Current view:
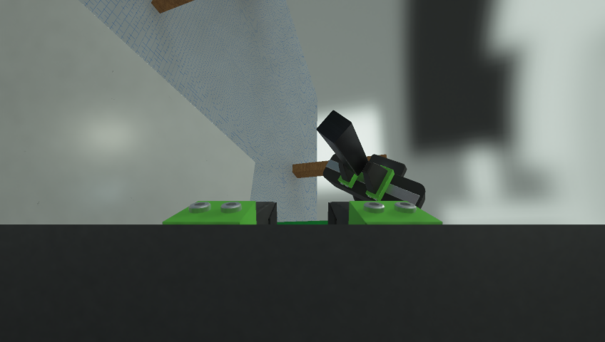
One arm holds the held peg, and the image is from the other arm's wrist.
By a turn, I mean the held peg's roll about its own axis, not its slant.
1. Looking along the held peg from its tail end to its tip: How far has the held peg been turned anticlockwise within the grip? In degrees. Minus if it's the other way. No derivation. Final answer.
15
